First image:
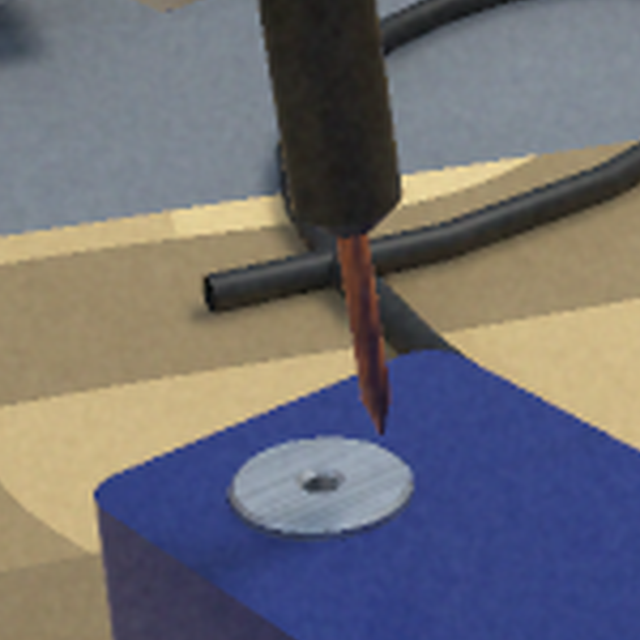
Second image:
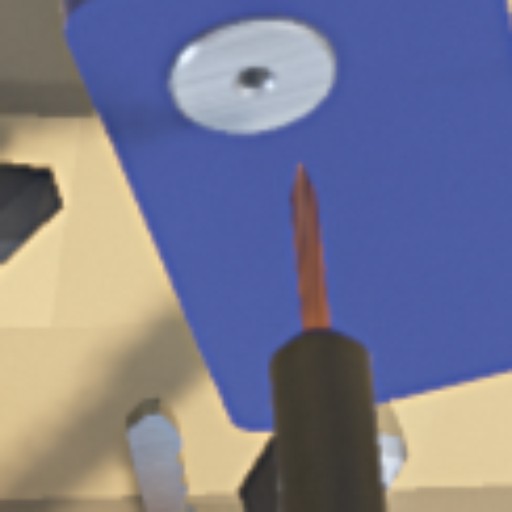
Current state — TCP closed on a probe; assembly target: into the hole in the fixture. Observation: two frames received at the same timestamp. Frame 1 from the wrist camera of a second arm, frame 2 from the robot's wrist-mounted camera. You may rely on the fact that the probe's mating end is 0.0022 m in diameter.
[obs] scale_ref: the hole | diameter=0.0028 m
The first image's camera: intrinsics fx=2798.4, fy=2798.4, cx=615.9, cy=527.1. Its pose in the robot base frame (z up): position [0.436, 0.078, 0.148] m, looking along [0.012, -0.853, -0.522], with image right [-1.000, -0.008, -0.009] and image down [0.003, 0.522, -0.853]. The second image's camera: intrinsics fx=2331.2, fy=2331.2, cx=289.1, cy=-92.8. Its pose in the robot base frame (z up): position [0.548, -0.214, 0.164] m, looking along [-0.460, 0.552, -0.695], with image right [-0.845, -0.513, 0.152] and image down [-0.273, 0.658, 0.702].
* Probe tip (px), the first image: [381, 434]
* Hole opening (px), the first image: [320, 480]
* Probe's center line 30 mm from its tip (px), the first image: [324, 50]
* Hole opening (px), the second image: [254, 81]
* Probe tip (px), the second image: [300, 164]
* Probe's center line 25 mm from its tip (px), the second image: [326, 432]
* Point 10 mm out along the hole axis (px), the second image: [272, 178]
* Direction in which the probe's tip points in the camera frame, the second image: [-0.07, -0.71, 0.70]
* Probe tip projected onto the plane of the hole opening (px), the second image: [290, 114]
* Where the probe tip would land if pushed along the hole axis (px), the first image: [385, 497]
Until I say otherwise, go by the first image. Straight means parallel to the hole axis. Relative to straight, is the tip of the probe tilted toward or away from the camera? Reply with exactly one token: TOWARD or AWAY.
AWAY
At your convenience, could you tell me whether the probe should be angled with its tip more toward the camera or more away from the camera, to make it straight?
Toward
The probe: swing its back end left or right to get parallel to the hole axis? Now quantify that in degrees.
Right, 4 degrees
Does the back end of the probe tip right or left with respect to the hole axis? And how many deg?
Left, 4 degrees
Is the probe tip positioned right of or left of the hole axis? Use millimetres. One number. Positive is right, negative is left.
4.6
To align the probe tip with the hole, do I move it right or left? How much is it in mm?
Left, 4.6 mm
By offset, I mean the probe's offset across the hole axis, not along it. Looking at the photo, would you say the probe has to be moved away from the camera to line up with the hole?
Yes
